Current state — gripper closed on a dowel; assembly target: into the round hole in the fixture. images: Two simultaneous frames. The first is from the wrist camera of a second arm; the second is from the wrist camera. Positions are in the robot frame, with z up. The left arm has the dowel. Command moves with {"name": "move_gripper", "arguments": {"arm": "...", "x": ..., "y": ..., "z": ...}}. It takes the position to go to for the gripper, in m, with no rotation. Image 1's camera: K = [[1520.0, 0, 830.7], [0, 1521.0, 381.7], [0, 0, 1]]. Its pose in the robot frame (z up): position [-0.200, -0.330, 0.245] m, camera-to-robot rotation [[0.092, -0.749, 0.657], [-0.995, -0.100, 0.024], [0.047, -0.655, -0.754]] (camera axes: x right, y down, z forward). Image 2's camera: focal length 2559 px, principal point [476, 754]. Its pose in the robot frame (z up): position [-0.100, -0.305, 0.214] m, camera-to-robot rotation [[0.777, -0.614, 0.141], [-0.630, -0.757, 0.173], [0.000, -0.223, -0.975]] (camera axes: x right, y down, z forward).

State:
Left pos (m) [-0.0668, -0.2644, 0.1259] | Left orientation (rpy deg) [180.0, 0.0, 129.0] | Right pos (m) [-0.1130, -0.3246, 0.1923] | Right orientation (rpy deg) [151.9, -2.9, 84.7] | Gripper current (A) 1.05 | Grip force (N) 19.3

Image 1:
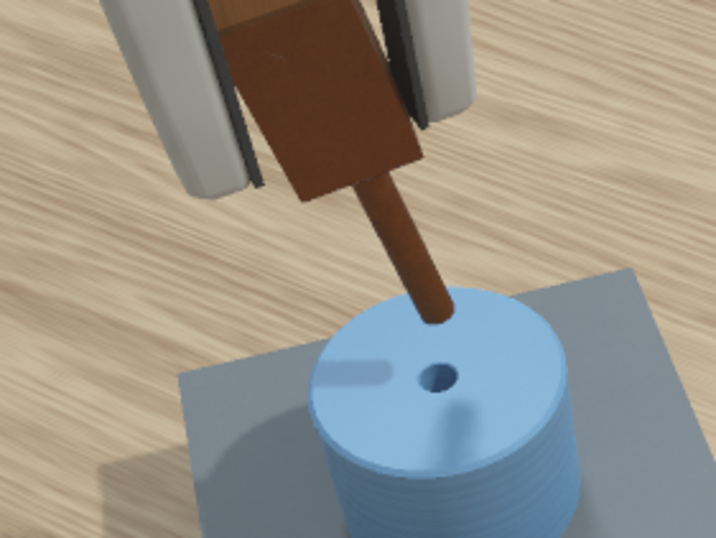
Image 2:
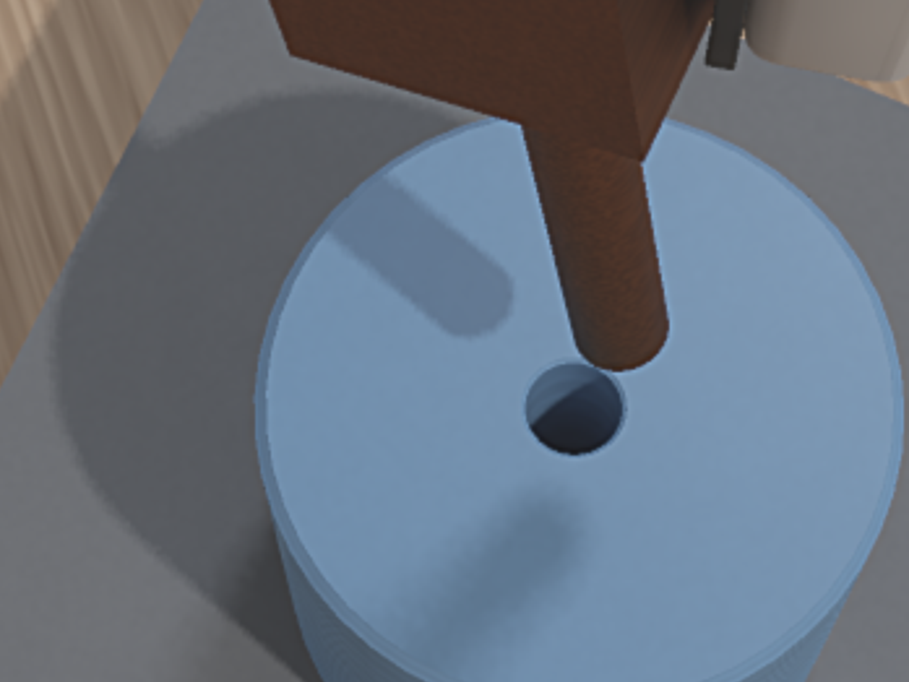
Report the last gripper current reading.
1.05 A

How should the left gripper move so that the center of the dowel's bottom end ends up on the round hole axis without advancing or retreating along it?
{"name": "move_gripper", "arguments": {"arm": "left", "x": -0.0680, "y": -0.2628, "z": 0.1259}}
